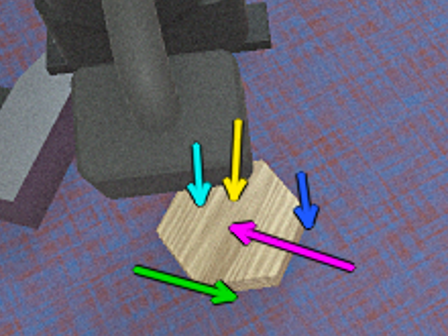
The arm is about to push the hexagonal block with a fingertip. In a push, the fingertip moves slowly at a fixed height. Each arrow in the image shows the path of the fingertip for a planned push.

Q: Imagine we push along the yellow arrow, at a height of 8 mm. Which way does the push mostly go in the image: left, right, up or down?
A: down

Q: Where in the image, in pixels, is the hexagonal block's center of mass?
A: (233, 226)

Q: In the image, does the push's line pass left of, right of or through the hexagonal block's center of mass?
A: Through it

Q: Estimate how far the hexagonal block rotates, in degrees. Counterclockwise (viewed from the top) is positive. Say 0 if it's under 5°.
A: 0
